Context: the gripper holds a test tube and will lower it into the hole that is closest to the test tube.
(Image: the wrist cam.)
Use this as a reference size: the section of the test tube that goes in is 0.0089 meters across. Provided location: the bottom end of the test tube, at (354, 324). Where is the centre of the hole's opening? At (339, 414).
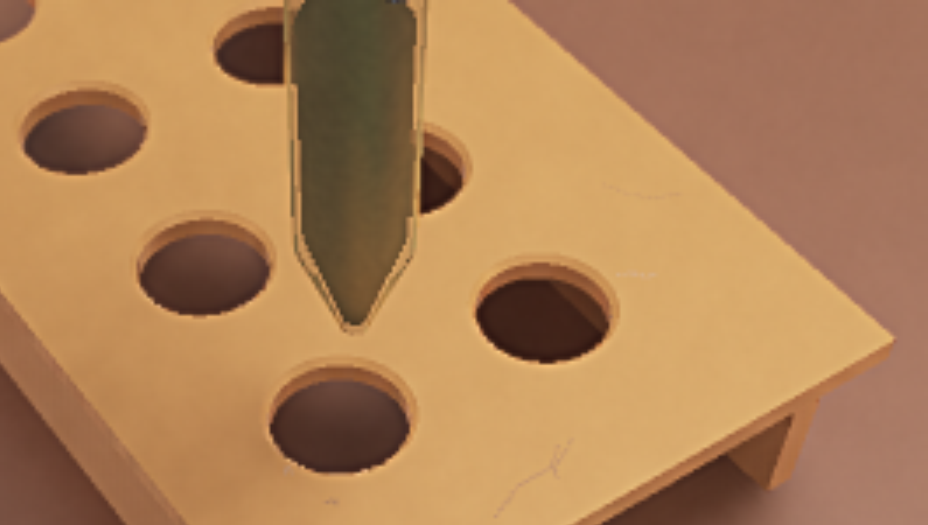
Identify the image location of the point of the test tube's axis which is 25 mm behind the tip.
(355, 19)

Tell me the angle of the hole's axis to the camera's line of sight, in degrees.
43°

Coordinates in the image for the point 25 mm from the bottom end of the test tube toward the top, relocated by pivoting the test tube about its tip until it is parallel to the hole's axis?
(355, 19)

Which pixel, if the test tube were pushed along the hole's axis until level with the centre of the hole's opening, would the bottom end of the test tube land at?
(353, 411)
